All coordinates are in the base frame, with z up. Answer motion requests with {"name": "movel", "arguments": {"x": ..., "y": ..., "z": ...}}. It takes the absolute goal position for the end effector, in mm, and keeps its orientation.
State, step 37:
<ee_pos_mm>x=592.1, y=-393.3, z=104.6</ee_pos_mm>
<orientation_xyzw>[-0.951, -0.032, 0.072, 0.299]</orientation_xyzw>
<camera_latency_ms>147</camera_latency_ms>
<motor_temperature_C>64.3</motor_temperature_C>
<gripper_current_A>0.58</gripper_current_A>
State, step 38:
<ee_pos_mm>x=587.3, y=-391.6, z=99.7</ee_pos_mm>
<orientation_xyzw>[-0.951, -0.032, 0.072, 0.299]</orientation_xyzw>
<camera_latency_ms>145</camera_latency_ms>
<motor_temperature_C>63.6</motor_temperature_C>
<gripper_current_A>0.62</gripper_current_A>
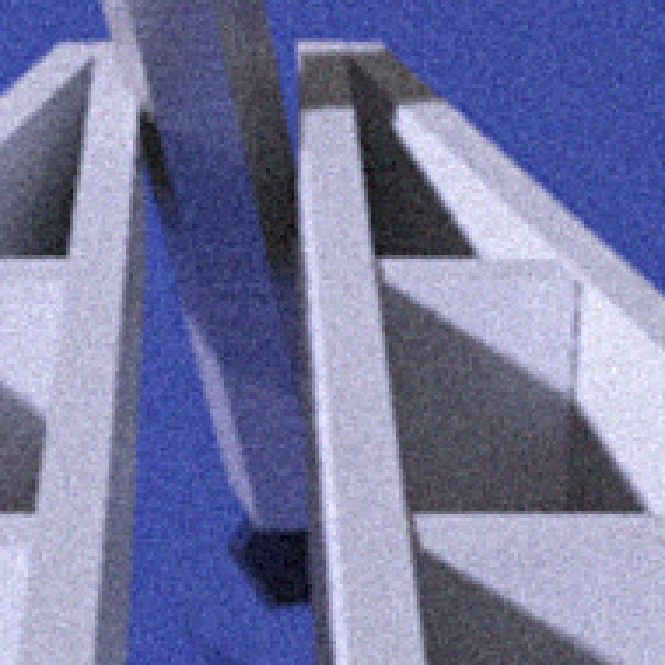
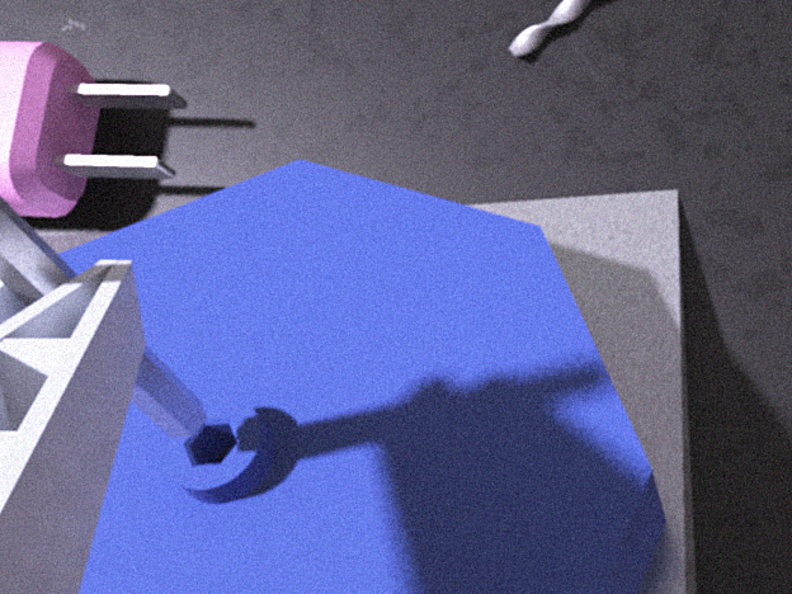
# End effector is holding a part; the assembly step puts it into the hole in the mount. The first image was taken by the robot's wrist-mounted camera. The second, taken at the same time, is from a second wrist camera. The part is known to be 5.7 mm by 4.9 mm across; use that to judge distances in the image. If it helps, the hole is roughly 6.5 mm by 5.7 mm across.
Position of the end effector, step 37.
x=592.1, y=-393.3, z=104.6
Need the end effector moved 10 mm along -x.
{"name": "movel", "arguments": {"x": 577.3, "y": -391.6, "z": 99.7}}
